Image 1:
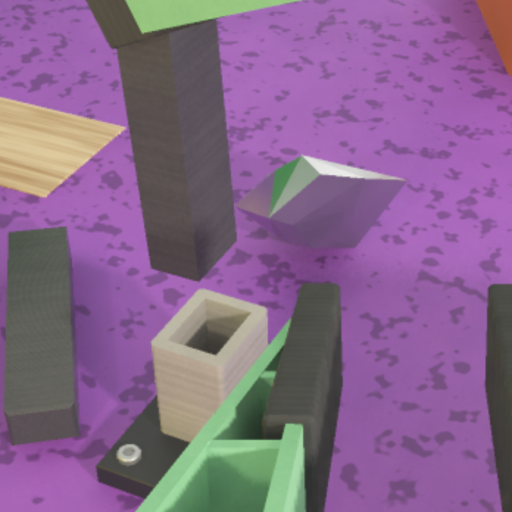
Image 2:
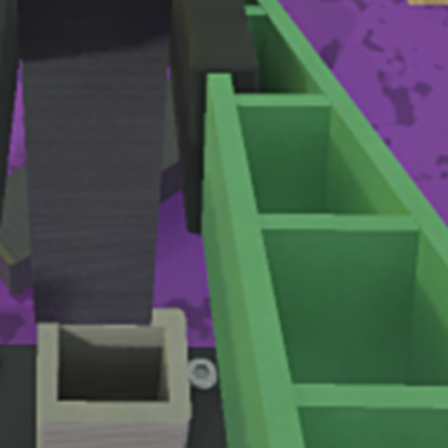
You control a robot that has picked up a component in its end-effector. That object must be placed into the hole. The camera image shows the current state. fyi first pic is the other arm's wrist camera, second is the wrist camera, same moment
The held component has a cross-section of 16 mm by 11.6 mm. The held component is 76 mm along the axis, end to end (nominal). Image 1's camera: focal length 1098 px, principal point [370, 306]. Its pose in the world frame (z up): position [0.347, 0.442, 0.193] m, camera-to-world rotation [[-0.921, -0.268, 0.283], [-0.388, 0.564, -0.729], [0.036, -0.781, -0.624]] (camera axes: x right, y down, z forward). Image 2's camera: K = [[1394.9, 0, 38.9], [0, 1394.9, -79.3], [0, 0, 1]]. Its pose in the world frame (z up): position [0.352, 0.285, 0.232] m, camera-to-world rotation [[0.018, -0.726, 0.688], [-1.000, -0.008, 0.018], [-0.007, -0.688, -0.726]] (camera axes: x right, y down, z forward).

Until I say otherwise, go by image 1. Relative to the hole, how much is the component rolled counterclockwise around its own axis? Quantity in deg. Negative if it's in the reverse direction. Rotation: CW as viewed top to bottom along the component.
-1
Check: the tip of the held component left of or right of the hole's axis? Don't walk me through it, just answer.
Left
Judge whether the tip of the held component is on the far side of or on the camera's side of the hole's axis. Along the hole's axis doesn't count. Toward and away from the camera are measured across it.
Camera's side
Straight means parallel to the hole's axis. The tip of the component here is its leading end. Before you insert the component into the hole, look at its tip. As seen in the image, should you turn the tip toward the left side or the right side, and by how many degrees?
The left side, 2 degrees
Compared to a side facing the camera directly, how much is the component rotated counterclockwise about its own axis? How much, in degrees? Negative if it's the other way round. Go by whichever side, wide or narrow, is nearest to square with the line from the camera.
-35
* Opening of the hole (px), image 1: [210, 326]
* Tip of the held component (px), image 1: [195, 257]
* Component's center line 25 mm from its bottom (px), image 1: [182, 156]
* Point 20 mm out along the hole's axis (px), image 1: [205, 254]
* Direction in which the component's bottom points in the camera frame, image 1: [0.00, 0.78, 0.63]
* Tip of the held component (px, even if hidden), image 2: [93, 290]
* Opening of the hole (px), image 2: [112, 363]
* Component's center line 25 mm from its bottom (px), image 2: [93, 188]
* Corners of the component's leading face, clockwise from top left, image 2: [44, 260], [142, 261], [144, 322], [41, 321]
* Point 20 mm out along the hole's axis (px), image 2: [116, 297]
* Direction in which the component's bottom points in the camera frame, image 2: [0.02, 0.71, 0.70]
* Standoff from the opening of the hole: 21 mm
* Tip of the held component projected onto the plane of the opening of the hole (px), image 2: [90, 360]
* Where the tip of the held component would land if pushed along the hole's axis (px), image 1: [201, 334]
